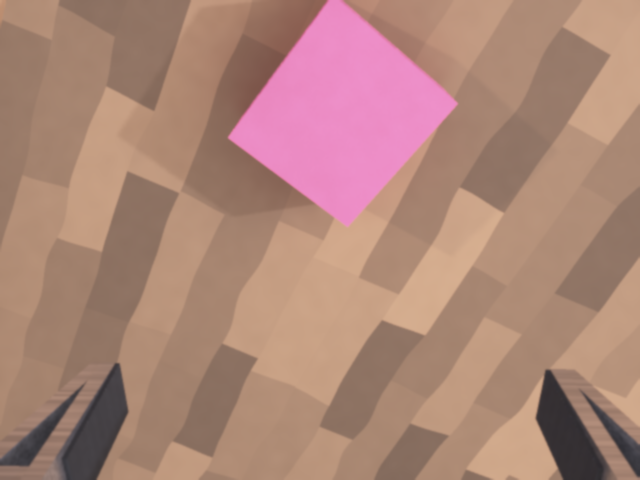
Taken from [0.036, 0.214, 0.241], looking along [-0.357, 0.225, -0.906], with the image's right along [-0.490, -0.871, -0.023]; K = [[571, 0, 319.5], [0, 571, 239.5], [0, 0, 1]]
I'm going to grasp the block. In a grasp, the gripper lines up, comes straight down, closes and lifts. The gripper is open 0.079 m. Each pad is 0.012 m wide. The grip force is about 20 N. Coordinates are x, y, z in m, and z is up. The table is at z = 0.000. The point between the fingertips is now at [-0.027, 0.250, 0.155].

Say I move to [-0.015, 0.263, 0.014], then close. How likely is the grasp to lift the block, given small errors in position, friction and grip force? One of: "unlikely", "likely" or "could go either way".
unlikely

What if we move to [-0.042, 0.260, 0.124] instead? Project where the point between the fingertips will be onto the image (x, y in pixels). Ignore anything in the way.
[326, 367]

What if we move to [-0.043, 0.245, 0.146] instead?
[386, 409]

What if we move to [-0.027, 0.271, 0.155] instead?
[235, 431]

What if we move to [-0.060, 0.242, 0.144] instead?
[432, 449]

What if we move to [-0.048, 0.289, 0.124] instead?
[239, 426]

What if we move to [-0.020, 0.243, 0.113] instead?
[341, 251]
